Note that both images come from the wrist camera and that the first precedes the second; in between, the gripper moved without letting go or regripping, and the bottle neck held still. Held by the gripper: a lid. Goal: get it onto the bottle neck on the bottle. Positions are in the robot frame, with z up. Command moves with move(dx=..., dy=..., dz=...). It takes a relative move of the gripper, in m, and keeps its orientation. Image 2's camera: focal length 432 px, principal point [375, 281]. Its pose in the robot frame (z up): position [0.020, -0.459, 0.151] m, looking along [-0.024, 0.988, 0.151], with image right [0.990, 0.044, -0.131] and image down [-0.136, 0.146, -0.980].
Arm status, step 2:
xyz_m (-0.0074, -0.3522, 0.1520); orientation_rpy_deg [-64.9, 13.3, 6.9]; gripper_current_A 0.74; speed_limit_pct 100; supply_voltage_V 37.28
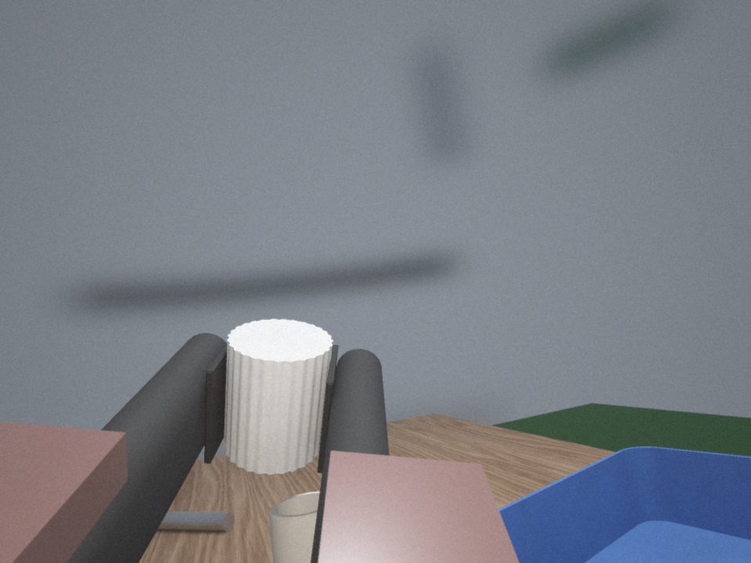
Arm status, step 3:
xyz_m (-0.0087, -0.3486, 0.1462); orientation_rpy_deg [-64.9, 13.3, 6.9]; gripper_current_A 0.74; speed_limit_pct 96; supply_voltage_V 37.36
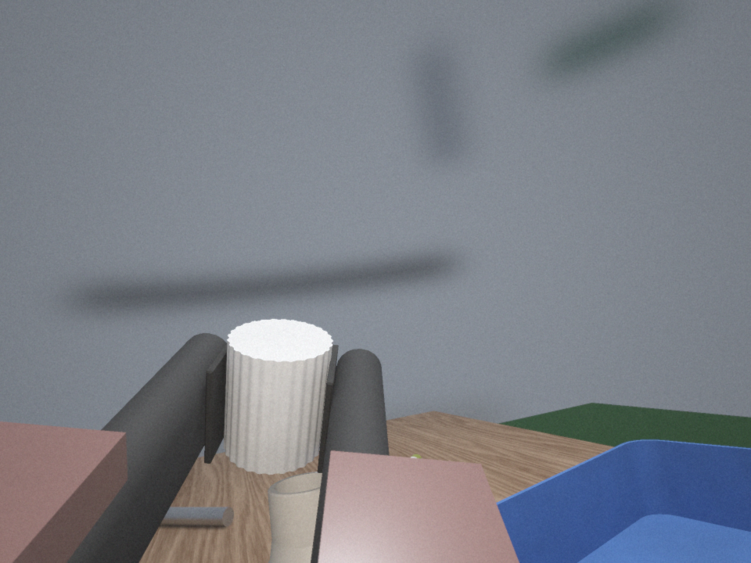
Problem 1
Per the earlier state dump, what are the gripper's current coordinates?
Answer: (-0.0087, -0.3486, 0.1462)
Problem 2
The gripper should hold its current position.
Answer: move(dx=0.0000, dy=0.0000, dz=0.0000)
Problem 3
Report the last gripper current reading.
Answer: 0.74 A
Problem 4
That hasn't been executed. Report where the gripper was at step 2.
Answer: (-0.0074, -0.3522, 0.1520)
